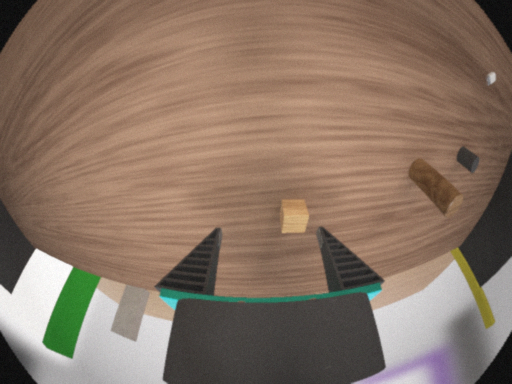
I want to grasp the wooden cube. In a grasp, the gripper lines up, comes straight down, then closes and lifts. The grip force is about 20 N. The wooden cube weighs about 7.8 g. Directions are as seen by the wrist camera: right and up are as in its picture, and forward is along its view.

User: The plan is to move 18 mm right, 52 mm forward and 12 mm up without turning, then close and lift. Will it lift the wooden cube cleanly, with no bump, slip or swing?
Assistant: Yes

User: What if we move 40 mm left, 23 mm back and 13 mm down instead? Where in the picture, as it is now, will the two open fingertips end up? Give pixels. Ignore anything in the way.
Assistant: (161, 252) and (266, 259)

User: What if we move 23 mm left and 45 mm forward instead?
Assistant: (207, 221) and (279, 221)

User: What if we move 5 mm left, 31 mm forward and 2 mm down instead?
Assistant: (222, 226) and (300, 226)

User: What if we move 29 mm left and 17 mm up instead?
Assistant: (185, 207) and (280, 208)

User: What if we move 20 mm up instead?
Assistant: (221, 204) and (317, 204)

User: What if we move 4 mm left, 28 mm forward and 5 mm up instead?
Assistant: (223, 218) and (303, 218)

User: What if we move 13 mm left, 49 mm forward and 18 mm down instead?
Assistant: (218, 237) and (288, 237)
